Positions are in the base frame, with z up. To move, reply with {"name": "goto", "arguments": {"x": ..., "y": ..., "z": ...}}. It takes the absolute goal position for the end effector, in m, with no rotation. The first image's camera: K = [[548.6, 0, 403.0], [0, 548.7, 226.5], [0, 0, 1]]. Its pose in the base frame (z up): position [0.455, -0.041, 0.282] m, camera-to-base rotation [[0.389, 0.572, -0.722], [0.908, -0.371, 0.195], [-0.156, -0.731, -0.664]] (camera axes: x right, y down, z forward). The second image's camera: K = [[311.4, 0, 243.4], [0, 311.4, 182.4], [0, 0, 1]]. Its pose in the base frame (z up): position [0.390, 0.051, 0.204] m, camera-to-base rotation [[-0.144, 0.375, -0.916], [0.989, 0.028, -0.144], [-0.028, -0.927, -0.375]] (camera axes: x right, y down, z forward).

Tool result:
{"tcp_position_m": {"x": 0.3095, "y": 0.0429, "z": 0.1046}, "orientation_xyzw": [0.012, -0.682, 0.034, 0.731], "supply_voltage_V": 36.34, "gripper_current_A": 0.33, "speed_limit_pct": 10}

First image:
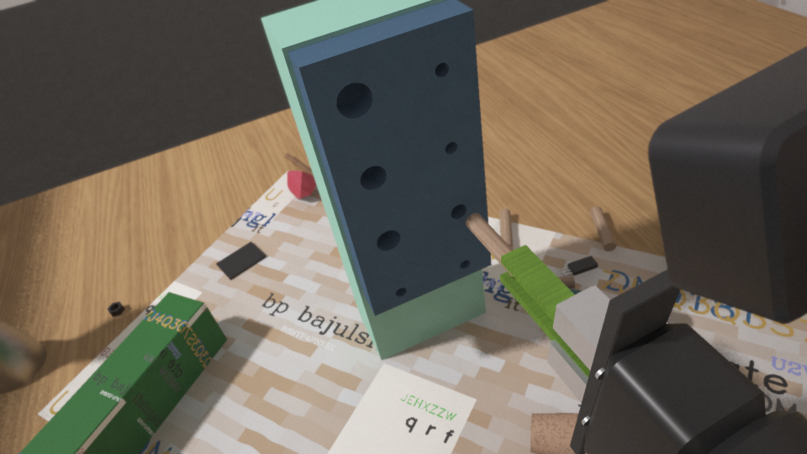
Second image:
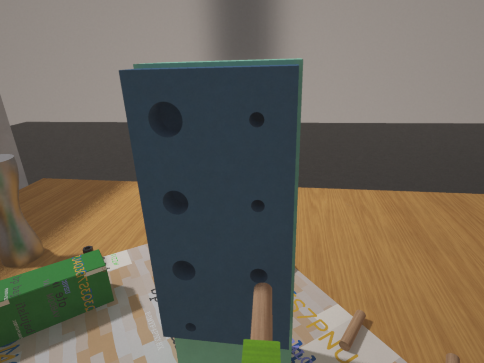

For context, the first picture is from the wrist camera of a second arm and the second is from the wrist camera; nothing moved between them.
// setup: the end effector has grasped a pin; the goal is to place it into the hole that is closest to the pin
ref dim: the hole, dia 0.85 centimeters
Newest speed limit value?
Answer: 10%
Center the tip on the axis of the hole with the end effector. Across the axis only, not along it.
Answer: {"name": "goto", "arguments": {"x": 0.3095, "y": 0.0400, "z": 0.1047}}
